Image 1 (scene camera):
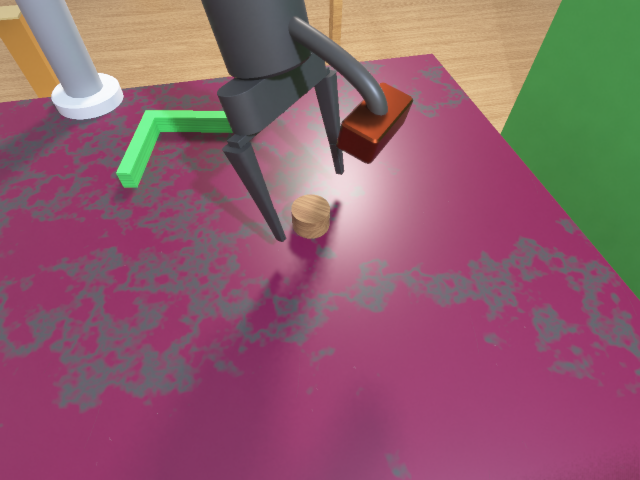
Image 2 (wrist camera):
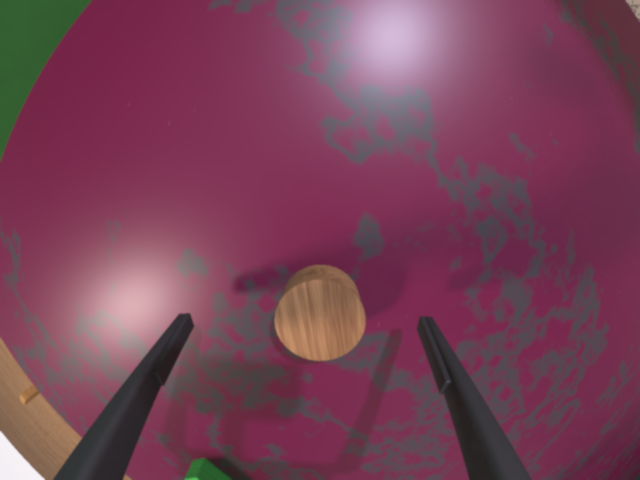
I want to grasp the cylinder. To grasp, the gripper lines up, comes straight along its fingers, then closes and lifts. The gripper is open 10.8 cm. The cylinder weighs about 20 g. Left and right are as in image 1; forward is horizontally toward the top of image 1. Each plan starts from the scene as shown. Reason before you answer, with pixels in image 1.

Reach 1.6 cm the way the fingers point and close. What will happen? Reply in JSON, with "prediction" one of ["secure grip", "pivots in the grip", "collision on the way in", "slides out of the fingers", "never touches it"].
Open fingertips: (287, 248) and (341, 185)
Their height above the table: 0.8 cm
Way in: clear.
The fingers overlap it by 1.9 cm from their tips.
Width at the pads: 4.0 cm
Once gripped, the pads press on it head-on.
Weight: about 20 g
Center of mass: (310, 216)
The pads can hold that.
Answer: {"prediction": "secure grip"}

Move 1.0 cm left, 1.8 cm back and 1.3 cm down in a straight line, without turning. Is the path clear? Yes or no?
Path of the gripper's tip: (313, 204) to (303, 225)
Height above the table: 2.3 cm to 1.0 cm
Nothing is in the way.
Answer: Yes
